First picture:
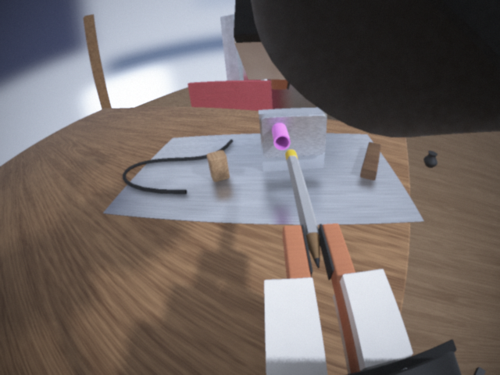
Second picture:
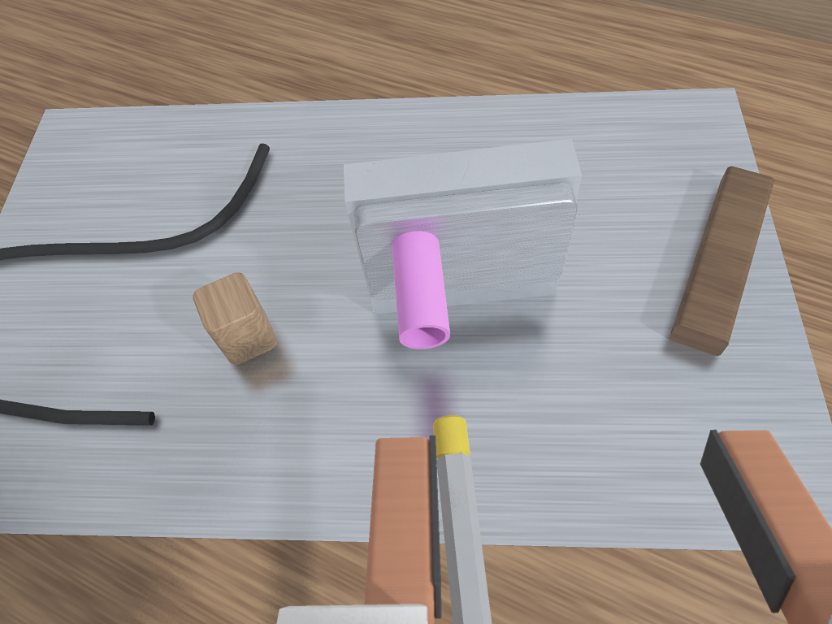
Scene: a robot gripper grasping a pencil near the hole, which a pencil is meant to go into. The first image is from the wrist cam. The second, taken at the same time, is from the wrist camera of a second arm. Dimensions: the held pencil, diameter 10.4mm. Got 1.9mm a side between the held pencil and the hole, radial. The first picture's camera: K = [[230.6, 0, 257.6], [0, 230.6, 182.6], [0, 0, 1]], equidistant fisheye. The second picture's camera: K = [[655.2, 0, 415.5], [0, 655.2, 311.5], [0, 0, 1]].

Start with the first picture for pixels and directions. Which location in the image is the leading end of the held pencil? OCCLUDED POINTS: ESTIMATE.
(290, 154)
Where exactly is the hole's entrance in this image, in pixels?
(282, 142)
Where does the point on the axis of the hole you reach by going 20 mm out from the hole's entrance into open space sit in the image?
(284, 150)
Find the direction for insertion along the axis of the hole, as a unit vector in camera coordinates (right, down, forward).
[0.00, -0.56, 0.83]
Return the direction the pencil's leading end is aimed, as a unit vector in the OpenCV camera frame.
[0.00, -0.56, 0.83]
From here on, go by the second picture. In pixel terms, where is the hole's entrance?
(424, 337)
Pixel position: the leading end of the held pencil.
(449, 419)
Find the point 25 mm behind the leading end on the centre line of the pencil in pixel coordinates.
(458, 500)
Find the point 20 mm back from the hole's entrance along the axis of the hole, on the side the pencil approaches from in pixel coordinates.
(430, 391)
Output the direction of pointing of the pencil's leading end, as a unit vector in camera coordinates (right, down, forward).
[-0.08, -0.86, 0.50]
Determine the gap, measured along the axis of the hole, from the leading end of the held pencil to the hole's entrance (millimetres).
31
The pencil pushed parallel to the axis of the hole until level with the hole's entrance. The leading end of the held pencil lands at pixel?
(439, 333)
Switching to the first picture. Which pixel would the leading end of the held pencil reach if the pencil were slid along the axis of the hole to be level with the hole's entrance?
(286, 140)
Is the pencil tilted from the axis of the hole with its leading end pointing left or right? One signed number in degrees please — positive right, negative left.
0
